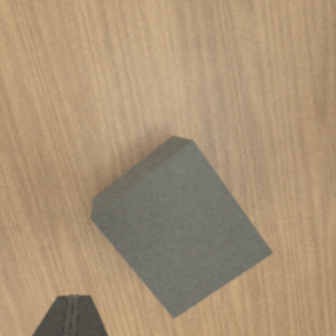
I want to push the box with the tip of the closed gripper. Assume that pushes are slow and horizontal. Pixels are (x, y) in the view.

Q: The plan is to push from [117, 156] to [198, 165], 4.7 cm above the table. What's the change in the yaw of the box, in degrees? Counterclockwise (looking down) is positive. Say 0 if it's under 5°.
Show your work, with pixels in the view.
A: In the view, it goes mostly right.
The center of mass is at [173, 222]. Projected to the push's height, it's at [178, 230].
The push's line passes above the center of mass.
Pushing right, above the center of mass, turns it clockwise.
Answer: -27
